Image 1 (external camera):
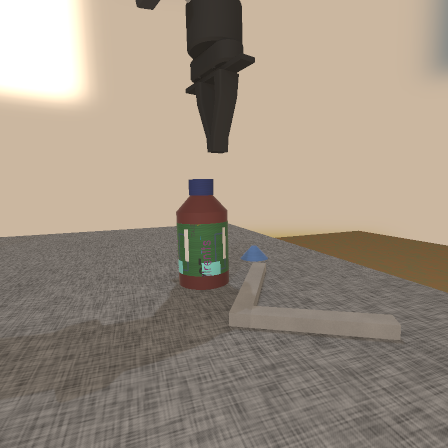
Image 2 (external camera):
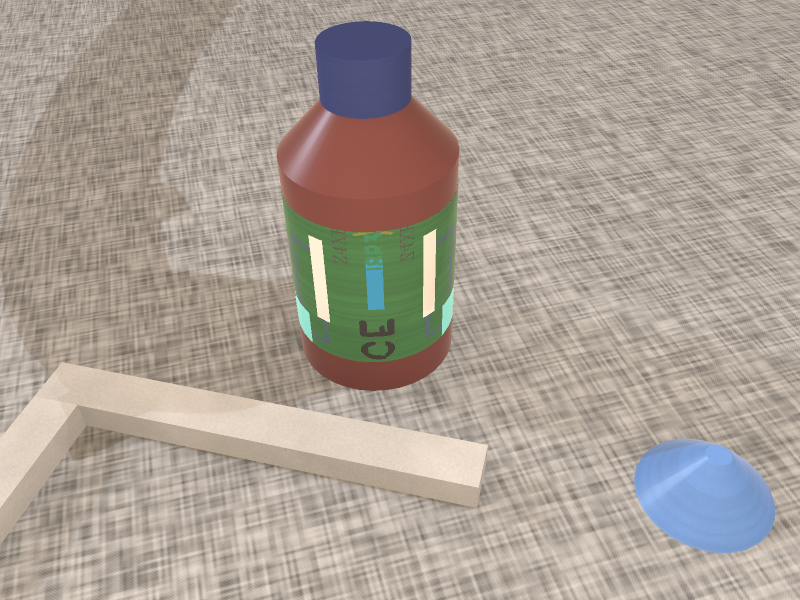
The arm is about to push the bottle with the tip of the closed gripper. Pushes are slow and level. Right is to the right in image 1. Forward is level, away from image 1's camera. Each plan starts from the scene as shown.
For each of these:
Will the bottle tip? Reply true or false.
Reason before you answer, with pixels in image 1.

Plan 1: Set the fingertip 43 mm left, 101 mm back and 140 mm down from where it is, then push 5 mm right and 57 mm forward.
Center of mass: (202, 240)
Path: (176, 283) to (188, 267)
The push is 15 mm up, and the edge of the base is 29 mm past the center of mass.
Tipping takes table friction over about 1.9, and most tables have less.
Answer: false

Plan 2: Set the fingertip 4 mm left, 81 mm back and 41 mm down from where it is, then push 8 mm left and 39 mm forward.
Center of mass: (202, 240)
Path: (213, 182) to (207, 183)
The push is 114 mm up, and the edge of the base is 29 mm past the center of mass.
Tipping takes table friction over about 0.3, and most tables have more.
Answer: true

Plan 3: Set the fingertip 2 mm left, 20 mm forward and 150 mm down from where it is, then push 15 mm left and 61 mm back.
Center of mass: (202, 240)
Path: (220, 261) to (206, 274)
The push is 5 mm up, and the edge of the base is 29 mm past the center of mass.
Tipping takes table friction over about 5.8, and most tables have less.
Answer: false
